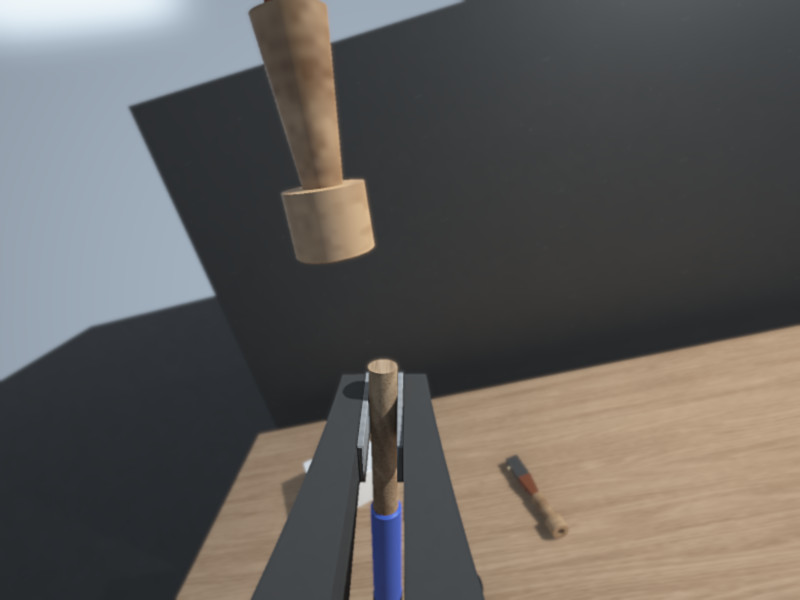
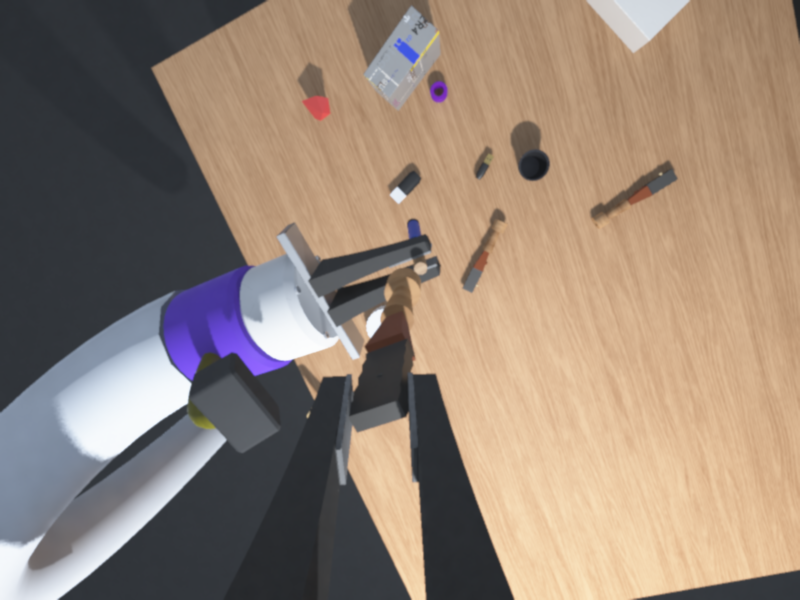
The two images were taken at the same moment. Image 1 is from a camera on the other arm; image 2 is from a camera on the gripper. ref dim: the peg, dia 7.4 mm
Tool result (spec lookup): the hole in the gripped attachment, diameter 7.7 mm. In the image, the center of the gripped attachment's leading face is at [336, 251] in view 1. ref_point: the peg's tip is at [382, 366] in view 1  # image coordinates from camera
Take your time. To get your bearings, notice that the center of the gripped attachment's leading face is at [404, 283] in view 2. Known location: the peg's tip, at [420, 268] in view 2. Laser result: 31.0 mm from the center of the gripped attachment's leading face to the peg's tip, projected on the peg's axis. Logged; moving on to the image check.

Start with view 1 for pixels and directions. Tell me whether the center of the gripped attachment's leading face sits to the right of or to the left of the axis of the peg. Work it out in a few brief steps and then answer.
Leading end at [336, 251], peg at [382, 366]
Gap along the axis ≈ 31.0 mm
Pushed straight on, it lands at [343, 380]
Its miss has a component of 39.5 px to the left
Scale that way ≈ 4.12 px/mm
Offset = 39.5 / 4.12 = 9.6 mm
Final answer: left
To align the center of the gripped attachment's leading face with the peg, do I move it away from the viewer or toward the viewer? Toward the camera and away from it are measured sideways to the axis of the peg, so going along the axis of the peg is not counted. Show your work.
View 1: leading end at [336, 251], peg at [382, 366]
View 2: leading end at [404, 283], peg at [420, 268]
Let g be the gap along the axis, d the offset away from view 1's camera, and s the offset to the right in view 1
s ≈ -9.6 mm
In view 1 it looks 24.0 mm out along the axis: 0.88 g + 0.48 d + 0.03 s = 24.0
In view 2 it looks -9.1 mm across the axis (right is positive): 0.94 d + 0.35 s = -9.1
Solving: g = 30.9 mm, d = -6.1 mm
Final answer: away
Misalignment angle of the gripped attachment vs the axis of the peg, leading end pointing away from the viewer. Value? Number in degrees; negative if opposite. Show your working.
Leading end at [336, 251]
30 mm back along its center line: [304, 93]
If it were straight, that would be at [326, 92]
The difference has a component of 1.1 px toward the viewer
At about 0.97 px/mm, that's 1.1 / 0.97 = 1.1 mm
Its tail end leans asin(1.1 / 30) = 2° that way, so its leading end points away from the viewer
Final answer: 2
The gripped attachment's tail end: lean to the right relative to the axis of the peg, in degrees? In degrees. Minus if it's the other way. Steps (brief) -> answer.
Leading end at [336, 251]
30 mm back along its center line: [304, 93]
If it were straight, that would be at [326, 92]
The difference has a component of 21.6 px to the left
At about 5.51 px/mm, that's 21.6 / 5.51 = 3.9 mm
Its tail end leans asin(3.9 / 30) = 7° that way, so its leading end points to the right
Final answer: -7
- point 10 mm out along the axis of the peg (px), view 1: [381, 329]
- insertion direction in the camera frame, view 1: [0.01, 0.94, 0.33]
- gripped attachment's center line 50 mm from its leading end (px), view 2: [395, 328]
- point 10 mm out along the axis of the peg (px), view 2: [421, 275]
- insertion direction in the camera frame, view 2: [-0.02, -0.46, 0.89]
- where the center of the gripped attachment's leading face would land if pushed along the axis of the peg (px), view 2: [402, 260]
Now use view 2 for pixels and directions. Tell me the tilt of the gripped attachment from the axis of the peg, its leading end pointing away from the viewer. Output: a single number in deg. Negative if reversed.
6
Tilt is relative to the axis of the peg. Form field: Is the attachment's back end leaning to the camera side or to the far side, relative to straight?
The back end leans 6° to the camera side.
